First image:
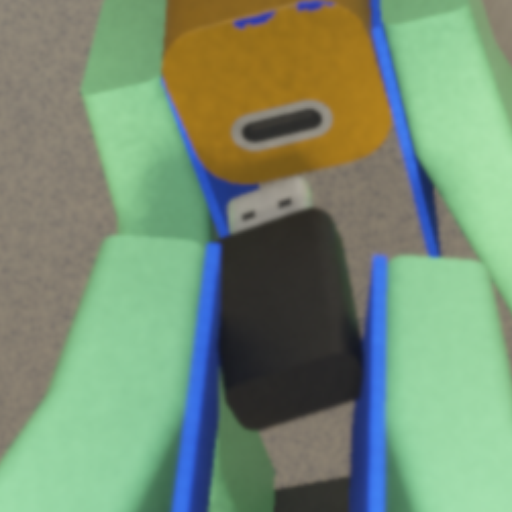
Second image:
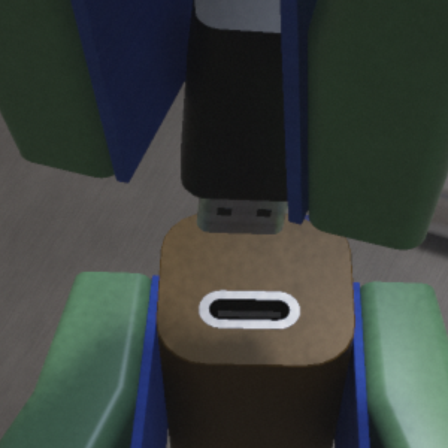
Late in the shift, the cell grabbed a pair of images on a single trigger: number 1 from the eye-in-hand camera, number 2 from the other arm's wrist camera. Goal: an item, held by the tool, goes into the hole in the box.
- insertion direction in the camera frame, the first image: [-0.04, -0.76, 0.65]
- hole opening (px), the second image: (249, 309)
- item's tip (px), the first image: (268, 195)
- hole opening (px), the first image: (281, 125)
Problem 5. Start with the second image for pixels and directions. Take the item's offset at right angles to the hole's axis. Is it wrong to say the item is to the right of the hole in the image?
Yes
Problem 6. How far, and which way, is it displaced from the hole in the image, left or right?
1.1 mm left
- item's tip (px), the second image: (239, 225)
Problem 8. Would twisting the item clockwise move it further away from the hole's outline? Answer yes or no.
No
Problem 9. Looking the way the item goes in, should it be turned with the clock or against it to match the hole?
With it
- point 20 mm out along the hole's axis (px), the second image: (253, 177)
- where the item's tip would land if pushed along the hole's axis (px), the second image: (239, 298)
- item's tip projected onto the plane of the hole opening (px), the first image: (267, 117)
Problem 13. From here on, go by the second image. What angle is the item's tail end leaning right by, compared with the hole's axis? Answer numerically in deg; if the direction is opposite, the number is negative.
5
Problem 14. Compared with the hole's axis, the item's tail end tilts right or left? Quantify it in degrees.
right, 5°
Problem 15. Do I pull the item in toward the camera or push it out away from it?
Pull it in toward the camera, 1.5 mm.
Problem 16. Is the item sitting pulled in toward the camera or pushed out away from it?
Pushed out away from the camera, 1.5 mm.
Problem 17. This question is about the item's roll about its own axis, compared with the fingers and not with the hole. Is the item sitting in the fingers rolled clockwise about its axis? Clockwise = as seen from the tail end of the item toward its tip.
no
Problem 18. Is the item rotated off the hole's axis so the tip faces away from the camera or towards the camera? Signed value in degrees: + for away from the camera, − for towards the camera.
0
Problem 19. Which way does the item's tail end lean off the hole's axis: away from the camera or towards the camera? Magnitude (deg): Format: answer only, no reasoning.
0°
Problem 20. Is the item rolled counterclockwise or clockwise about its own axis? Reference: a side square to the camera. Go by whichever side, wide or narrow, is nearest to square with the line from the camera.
counterclockwise
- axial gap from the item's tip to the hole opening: 11.8 mm
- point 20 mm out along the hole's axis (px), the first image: (285, 264)
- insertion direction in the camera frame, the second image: [-0.05, 0.53, 0.85]
